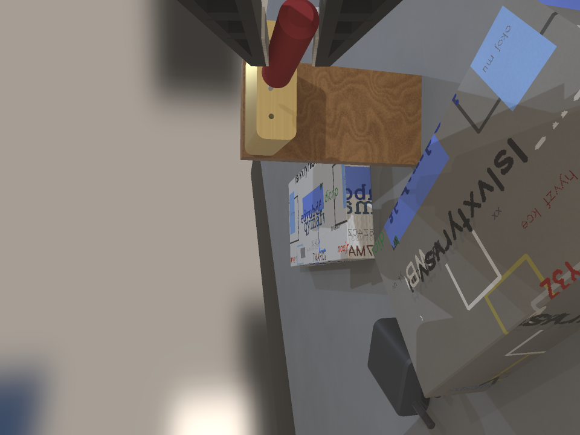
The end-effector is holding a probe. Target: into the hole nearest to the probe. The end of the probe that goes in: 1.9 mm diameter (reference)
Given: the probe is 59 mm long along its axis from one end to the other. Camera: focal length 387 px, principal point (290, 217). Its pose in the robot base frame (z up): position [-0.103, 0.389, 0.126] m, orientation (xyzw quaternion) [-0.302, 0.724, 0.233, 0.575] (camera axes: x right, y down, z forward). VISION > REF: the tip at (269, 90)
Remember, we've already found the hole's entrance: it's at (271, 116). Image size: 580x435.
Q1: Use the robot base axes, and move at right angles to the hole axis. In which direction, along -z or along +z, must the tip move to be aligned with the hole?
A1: -z
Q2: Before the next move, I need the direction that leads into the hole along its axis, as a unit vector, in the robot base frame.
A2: [0.71, 0.71, 0.00]
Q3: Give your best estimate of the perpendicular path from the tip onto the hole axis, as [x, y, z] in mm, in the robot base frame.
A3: [-5.6, 5.6, -2.3]
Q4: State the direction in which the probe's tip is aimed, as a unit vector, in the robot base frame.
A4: [0.71, 0.70, -0.05]
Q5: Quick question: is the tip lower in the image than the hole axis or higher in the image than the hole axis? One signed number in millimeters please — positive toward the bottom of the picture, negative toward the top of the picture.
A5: -8
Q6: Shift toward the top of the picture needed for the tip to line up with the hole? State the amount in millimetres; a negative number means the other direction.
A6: -8
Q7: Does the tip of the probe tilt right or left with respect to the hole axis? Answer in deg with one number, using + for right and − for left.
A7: 3
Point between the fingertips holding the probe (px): (290, 53)
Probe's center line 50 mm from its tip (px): (293, 31)
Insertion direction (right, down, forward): [-0.23, 0.00, 0.97]
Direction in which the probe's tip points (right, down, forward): [-0.18, 0.00, 0.98]
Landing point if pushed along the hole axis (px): (266, 97)
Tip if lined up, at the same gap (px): (275, 111)
